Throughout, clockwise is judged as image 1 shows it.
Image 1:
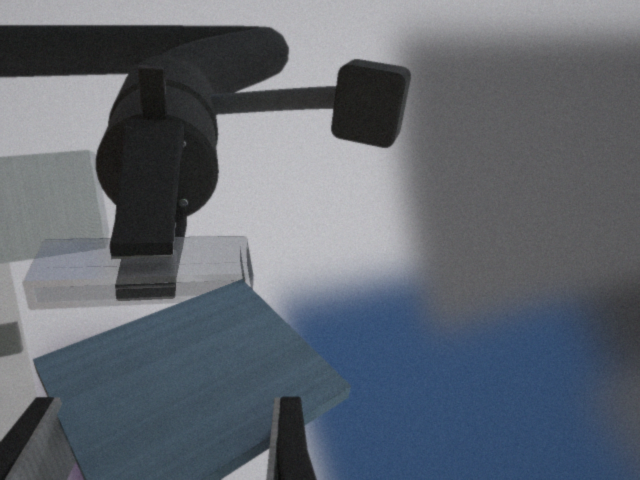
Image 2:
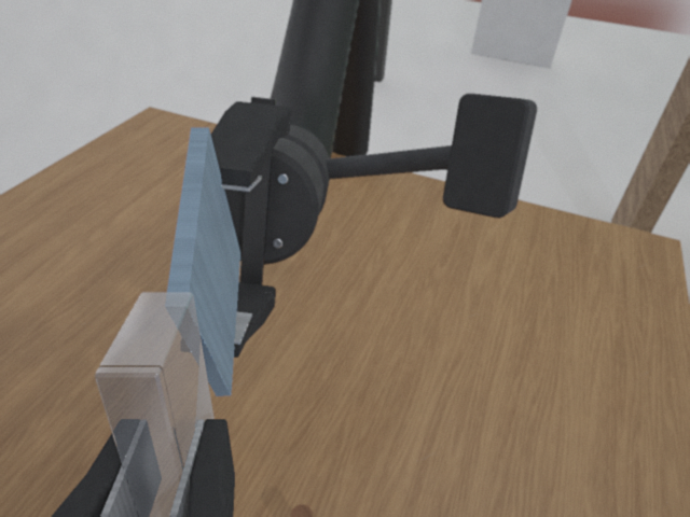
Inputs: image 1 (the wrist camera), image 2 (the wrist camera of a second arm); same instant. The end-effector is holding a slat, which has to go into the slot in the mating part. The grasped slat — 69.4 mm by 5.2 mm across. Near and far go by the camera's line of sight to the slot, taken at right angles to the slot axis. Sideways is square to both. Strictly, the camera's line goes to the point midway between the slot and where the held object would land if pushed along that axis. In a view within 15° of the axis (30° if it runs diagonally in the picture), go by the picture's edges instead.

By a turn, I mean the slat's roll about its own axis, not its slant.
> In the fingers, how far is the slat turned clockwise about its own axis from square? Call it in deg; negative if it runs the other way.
+9
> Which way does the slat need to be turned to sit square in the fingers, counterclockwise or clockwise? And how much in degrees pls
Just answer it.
counterclockwise, 9°
